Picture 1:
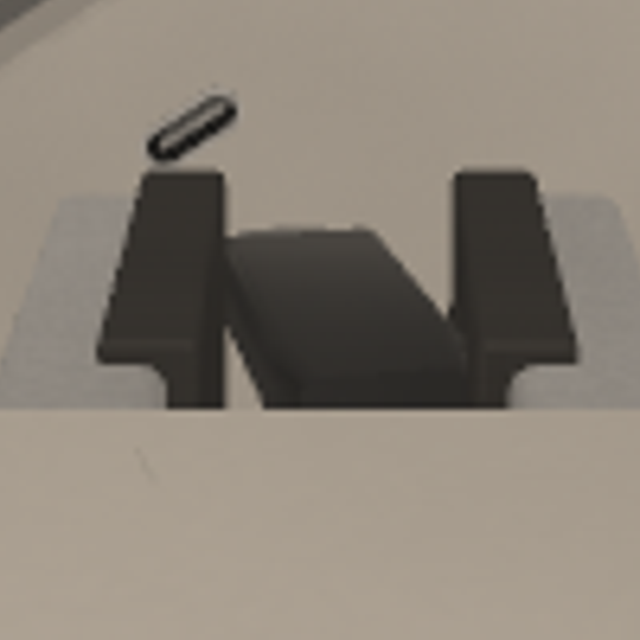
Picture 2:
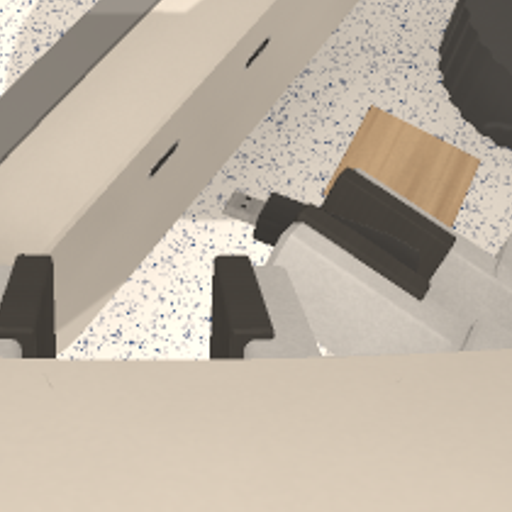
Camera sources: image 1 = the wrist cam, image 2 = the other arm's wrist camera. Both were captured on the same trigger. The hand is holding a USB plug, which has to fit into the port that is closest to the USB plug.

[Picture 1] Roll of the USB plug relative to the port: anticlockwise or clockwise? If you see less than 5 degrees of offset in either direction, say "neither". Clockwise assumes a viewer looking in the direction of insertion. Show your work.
Across its tip, its midline runs from [231, 245] to [331, 239]
Matched to the port, that would run from [240, 273] to [322, 211]
So it's rolled about 35° clockwise
=> clockwise
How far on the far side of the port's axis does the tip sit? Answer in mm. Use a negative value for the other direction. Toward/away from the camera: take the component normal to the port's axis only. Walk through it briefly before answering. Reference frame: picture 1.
Picture 1: tip at [281, 242], port at [191, 129]
Picture 2: tip at [228, 202], port at [163, 159]
Let g be the gap along the axis, d the offset away from picture 1's camera, and s the offset to the right in picture 1
s ≈ 8.7 mm
In picture 1 it looks 7.4 mm out along the axis: 0.36 g + 0.93 d - 0.07 s = 7.4
In picture 2 it looks 15.5 mm out along the axis: 0.96 g + 0.12 d + 0.27 s = 15.5
Solving: g = 13.3 mm, d = 3.5 mm
=> +3.5
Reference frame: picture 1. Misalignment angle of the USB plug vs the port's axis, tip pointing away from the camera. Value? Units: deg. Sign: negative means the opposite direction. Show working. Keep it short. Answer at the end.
Tip at [281, 242]
30 mm back along its center line: [355, 358]
If it were straight, that would be at [267, 430]
The difference has a component of 75.0 px nearer to the camera
At about 13.8 px/mm, that's 75.0 / 13.8 = 5.4 mm
Its back end leans asin(5.4 / 30) = 10° that way, so its tip points further from the camera
=> +10
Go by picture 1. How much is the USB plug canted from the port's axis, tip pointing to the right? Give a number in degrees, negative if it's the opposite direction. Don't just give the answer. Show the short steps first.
Tip at [281, 242]
30 mm back along its center line: [355, 358]
If it were straight, that would be at [267, 430]
The difference has a component of 76.4 px to the right
At about 15.23 px/mm, that's 76.4 / 15.23 = 5.0 mm
Its back end leans asin(5.0 / 30) = 10° that way, so its tip points to the left
=> -10
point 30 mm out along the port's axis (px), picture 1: [159, 278]
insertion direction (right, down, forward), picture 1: [-0.02, -0.27, 0.96]
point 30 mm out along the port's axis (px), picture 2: [292, 246]
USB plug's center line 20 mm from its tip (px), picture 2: [323, 237]
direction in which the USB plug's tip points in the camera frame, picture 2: [-0.91, -0.34, 0.22]
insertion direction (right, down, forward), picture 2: [-0.79, -0.54, 0.30]
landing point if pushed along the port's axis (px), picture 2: [175, 166]
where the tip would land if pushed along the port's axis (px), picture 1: [286, 180]
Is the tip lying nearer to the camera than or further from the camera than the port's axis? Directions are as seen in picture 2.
further
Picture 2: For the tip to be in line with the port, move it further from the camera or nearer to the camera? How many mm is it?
9.4 mm nearer
